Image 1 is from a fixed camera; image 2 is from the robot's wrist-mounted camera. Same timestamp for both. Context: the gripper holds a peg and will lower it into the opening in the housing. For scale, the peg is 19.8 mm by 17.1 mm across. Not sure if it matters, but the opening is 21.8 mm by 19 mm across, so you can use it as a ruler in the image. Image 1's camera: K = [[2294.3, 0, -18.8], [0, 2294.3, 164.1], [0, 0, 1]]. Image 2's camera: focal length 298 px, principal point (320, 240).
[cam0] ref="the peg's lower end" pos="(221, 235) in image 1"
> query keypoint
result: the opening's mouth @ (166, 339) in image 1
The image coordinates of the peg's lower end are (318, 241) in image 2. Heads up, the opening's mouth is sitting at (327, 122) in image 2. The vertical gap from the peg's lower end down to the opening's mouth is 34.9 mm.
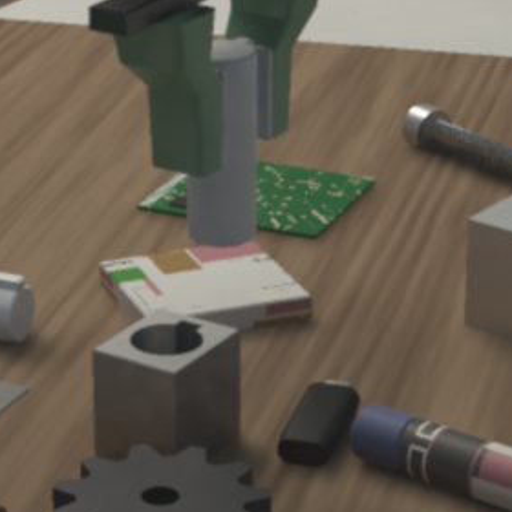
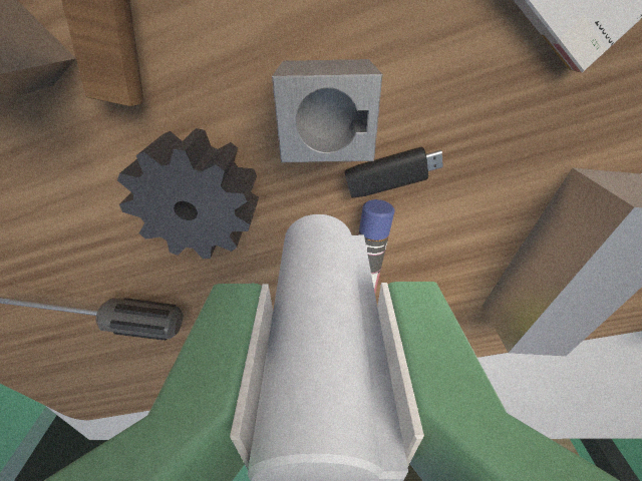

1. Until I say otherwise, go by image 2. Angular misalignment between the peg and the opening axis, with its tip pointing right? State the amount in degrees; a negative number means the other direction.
0.0

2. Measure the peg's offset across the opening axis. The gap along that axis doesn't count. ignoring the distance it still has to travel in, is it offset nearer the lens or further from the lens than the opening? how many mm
further from the lens, 18.9 mm

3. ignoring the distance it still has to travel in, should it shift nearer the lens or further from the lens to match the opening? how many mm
nearer the lens, 18.9 mm

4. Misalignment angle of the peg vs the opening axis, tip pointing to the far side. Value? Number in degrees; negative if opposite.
0.0

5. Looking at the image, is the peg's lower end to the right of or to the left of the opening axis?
left

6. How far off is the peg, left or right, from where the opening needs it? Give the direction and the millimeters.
2.9 mm left
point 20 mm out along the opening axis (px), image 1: (165, 269)
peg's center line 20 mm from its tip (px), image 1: (221, 160)
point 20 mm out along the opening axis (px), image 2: (328, 146)
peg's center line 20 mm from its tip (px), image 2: (317, 302)
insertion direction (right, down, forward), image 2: [0.00, -0.62, 0.79]
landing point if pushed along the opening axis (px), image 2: (319, 179)
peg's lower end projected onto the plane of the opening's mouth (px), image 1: (222, 360)
